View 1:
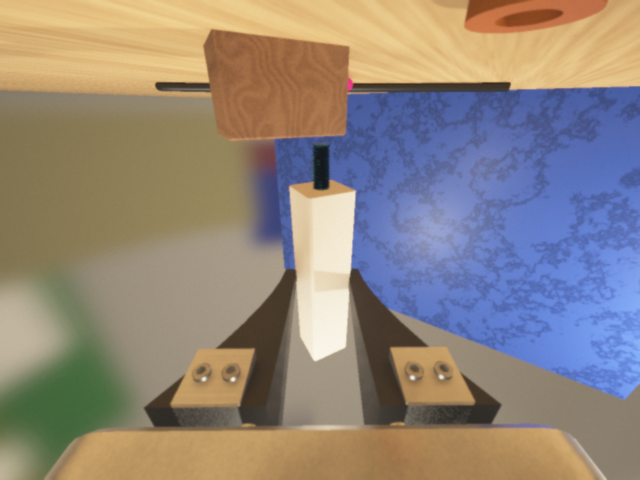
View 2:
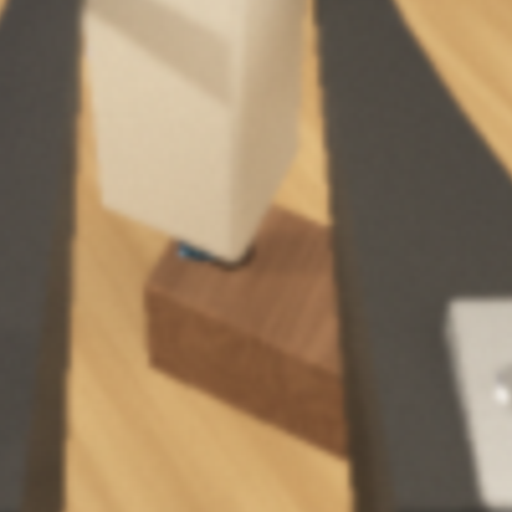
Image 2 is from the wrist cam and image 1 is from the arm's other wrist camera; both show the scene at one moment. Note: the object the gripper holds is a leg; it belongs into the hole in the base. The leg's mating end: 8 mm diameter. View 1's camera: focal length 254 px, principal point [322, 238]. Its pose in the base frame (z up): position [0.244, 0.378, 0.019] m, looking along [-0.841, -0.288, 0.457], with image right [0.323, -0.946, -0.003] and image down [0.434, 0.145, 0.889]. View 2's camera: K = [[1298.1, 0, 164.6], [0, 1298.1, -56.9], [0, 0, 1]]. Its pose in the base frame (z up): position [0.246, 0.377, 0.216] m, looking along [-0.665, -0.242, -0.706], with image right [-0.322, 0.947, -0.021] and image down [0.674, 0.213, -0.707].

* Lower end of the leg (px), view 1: [320, 143]
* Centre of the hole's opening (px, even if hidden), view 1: [310, 133]
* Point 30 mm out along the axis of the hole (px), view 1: [311, 202]
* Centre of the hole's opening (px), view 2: [229, 246]
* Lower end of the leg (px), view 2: [202, 242]
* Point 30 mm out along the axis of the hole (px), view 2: [232, 137]
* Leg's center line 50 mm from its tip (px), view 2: [199, 41]
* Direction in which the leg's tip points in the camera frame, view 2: [0.03, 0.71, 0.71]
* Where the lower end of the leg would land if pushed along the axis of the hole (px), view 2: [202, 255]
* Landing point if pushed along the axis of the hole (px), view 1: [320, 134]

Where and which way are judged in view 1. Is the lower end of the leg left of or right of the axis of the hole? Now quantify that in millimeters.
Right, 4.4 mm

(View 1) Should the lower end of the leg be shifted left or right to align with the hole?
Left

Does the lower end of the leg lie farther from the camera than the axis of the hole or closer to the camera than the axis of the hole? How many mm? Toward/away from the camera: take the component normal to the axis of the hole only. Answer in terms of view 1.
Closer, 1.6 mm

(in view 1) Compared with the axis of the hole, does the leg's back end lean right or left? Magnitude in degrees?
Right, 0.5°
